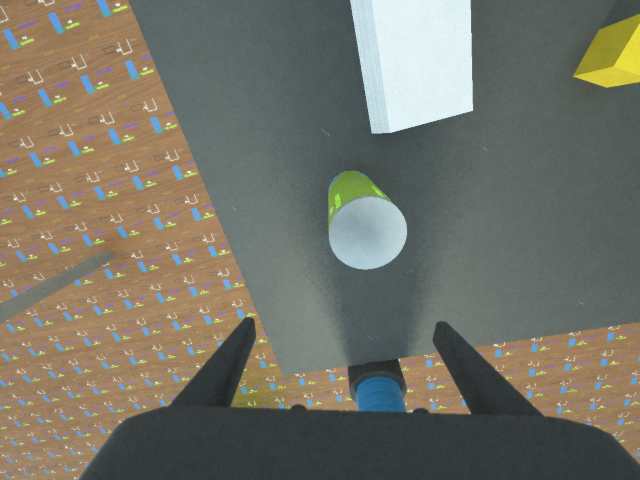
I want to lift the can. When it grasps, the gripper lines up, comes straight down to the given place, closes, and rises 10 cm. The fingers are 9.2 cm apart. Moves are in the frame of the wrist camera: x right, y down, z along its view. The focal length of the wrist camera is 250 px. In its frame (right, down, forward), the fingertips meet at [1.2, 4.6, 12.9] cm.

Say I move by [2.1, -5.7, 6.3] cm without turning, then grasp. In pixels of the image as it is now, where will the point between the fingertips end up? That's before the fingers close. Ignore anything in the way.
[363, 225]

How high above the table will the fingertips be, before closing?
11.2 cm

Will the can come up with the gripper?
Yes.
